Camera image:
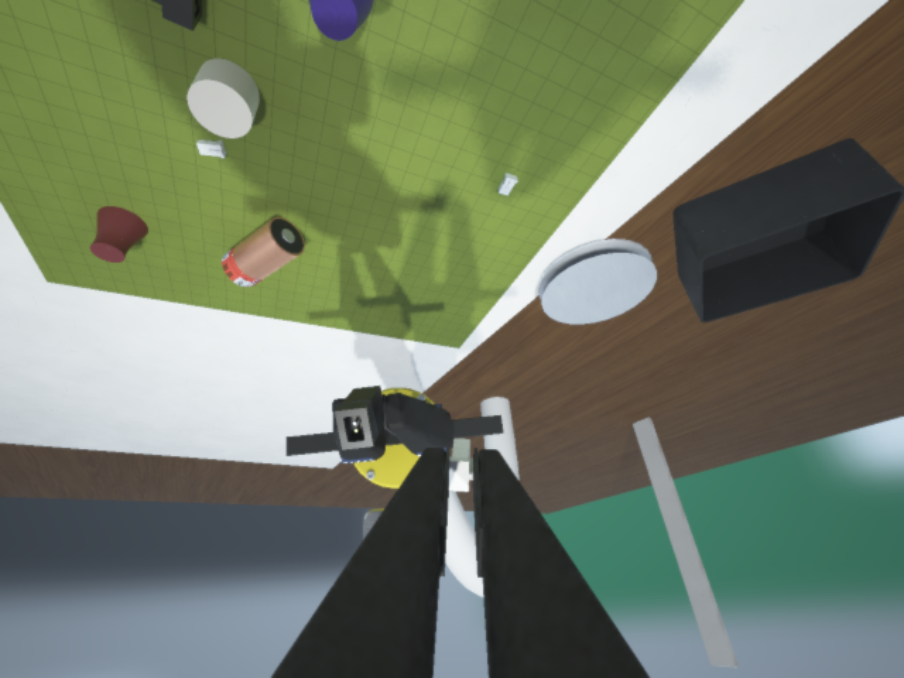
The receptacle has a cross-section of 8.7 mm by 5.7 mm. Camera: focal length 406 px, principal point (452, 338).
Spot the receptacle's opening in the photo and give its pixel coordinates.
(354, 429)
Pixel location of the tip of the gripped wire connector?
(462, 449)
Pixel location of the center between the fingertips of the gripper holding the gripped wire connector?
(461, 466)
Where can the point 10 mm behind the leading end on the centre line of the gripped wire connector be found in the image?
(460, 467)
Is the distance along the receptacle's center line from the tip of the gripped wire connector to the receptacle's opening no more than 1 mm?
Yes
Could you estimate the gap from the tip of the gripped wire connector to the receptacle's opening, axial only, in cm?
0.05
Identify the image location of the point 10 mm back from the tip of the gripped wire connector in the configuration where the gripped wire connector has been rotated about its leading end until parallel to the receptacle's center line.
(462, 465)
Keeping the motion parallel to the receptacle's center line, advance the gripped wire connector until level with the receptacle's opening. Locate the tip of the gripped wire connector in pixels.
(462, 448)
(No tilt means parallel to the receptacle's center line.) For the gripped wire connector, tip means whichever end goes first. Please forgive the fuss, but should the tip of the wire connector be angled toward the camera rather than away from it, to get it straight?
No
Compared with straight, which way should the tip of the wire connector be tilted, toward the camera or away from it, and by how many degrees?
Away from the camera, 4°
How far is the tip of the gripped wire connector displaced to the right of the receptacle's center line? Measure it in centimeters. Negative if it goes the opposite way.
3.48
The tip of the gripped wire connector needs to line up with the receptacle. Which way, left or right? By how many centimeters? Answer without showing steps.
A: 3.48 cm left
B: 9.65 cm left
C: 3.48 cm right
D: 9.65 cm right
A
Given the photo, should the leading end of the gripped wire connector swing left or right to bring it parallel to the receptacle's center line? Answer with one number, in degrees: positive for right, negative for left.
-2
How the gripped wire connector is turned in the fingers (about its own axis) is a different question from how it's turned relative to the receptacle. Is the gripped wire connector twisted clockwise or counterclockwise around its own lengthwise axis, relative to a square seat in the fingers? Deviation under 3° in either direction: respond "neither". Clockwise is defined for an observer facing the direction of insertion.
neither
